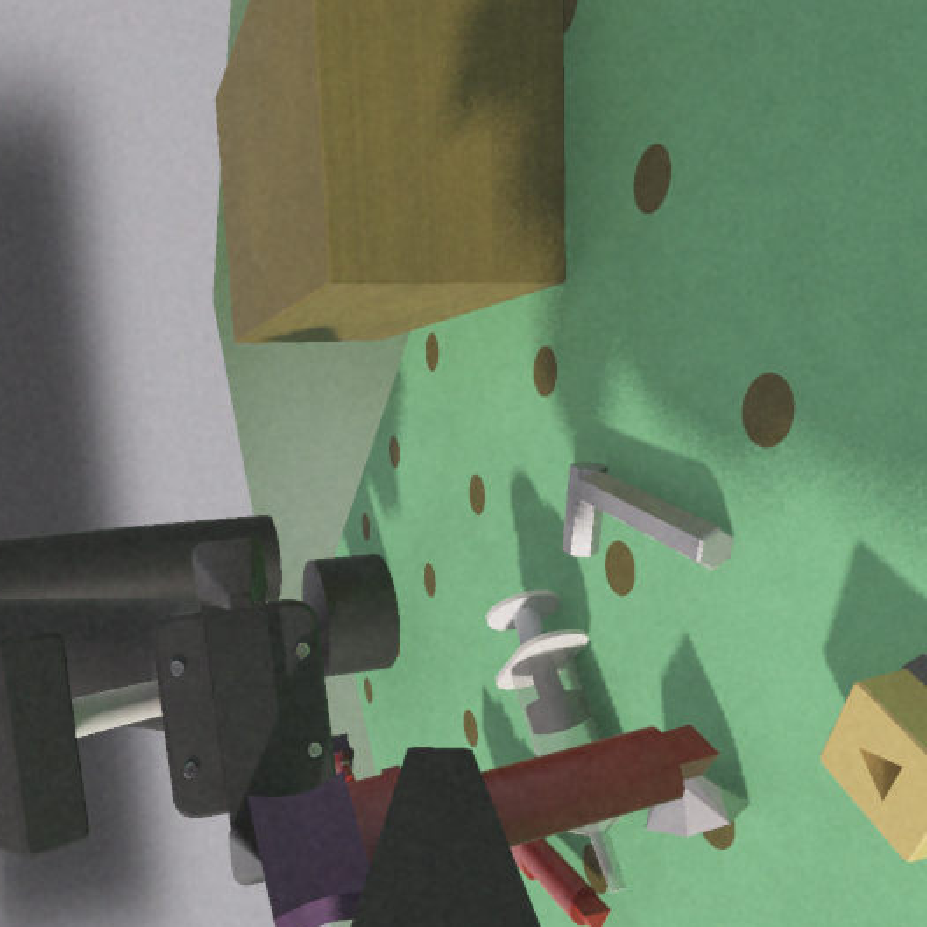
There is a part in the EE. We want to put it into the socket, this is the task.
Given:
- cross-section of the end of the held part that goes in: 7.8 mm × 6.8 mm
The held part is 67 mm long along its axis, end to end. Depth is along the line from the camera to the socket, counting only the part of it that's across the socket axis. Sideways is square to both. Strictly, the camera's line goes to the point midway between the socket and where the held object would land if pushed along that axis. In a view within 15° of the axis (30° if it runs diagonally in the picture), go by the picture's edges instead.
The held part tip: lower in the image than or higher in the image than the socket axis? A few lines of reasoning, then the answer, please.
Tip at (705,750), socket at (880,771)
Gap along the axis ≈ 23.1 mm
Pushed straight in, it lands at (836,713)
Its miss has a component of 68.6 px toward the top of the picture
Scale that way ≈ 7.0 px/mm
Offset = 68.6 / 7.0 = 9.8 mm
So: Higher
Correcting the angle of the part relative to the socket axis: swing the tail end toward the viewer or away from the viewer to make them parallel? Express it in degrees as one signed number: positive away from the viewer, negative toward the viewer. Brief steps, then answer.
If it were straight, the part would be seen about 62° from end-on
It's seen about 64° from end-on
Its tail end leans 64 - 62 = 2° away from the viewer, so its tip points toward the viewer
So: -2
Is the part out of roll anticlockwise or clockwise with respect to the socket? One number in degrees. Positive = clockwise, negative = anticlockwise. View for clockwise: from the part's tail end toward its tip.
+15
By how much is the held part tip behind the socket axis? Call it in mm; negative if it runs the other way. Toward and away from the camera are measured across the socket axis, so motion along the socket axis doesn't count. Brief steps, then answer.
Tip at (705,750), socket at (880,771)
Gap along the axis ≈ 23.1 mm
Pushed straight in, it lands at (836,713)
Its miss has a component of 17.3 px away from the viewer
Scale that way ≈ 4.26 px/mm
Offset = 17.3 / 4.26 = 4.1 mm
So: +4.1
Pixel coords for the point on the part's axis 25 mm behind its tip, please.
(550,793)
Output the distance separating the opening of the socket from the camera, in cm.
15.2 cm
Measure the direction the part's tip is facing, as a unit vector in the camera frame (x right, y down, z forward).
[0.96, -0.22, 0.17]
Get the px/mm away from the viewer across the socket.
4.5
